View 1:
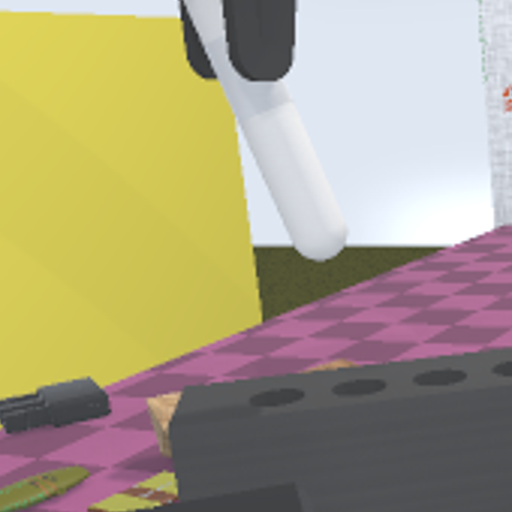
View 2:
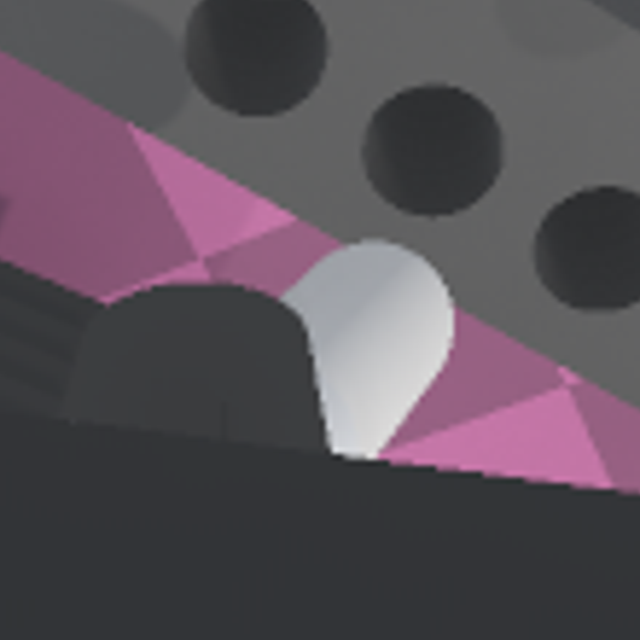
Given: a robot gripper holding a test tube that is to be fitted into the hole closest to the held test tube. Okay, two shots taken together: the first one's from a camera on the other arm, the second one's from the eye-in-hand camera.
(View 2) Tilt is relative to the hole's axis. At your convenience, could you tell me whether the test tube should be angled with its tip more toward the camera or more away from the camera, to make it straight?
Toward

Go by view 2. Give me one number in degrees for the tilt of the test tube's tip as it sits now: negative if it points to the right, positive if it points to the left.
-13°

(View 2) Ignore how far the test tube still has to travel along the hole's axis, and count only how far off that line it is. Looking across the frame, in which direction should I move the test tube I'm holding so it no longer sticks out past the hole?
To the right.

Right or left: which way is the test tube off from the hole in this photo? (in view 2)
It's off to the left.

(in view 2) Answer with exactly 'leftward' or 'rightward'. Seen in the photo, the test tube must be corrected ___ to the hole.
rightward
